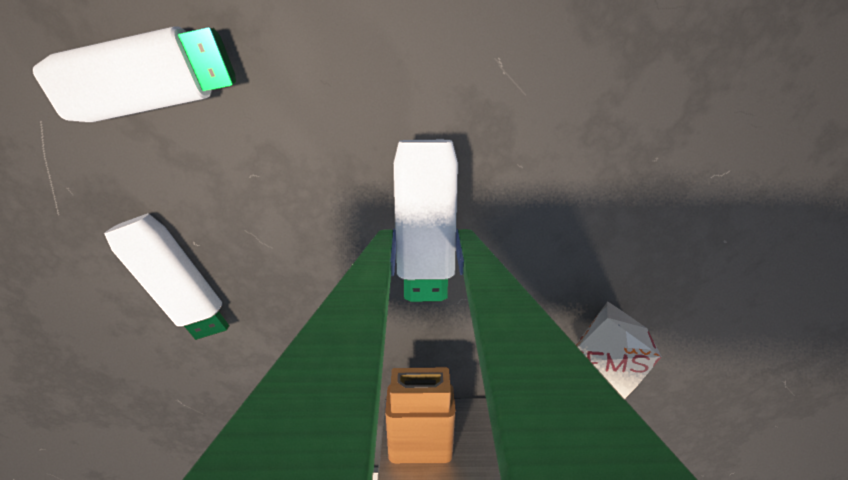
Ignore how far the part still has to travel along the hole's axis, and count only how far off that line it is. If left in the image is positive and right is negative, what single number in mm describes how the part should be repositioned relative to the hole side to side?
+1.8 mm
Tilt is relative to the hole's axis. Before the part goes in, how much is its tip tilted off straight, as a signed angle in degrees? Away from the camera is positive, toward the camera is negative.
-8°
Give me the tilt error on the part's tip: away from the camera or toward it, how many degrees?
Toward the camera, 8°
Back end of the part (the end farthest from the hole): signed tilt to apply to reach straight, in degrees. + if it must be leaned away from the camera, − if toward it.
-8°
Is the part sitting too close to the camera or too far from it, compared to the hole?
Too far
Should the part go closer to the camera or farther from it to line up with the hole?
Closer
